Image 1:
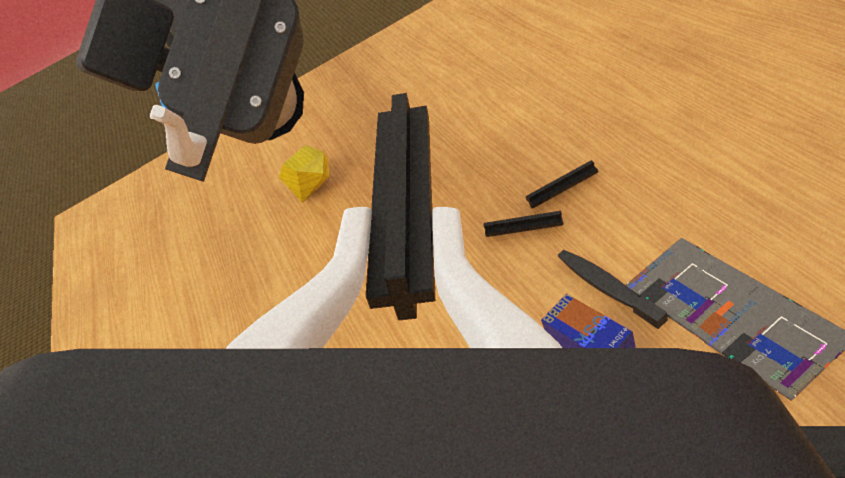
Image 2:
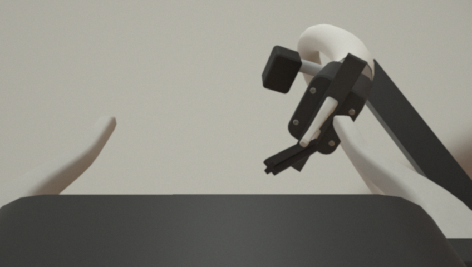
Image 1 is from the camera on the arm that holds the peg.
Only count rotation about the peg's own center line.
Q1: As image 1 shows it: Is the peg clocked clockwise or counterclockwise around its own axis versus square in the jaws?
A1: Counterclockwise
